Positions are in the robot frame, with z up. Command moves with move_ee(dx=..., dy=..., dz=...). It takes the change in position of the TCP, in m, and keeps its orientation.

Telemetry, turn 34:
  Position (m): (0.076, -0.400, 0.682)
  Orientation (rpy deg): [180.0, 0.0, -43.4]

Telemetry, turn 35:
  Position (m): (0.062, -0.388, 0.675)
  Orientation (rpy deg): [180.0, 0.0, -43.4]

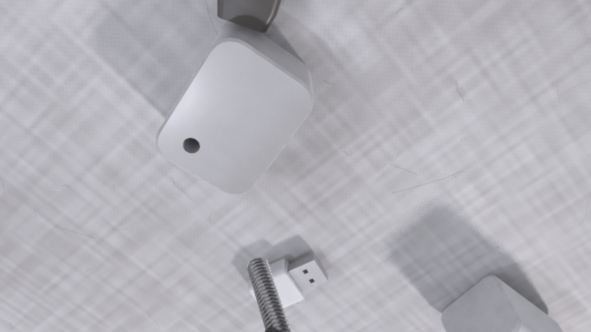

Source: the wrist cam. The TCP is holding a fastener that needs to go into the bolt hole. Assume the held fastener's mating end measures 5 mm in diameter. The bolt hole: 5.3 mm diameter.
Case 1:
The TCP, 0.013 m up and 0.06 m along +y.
move_ee(dx=0.000, dy=0.060, dz=0.013)
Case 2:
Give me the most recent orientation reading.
[180.0, 0.0, -43.4]
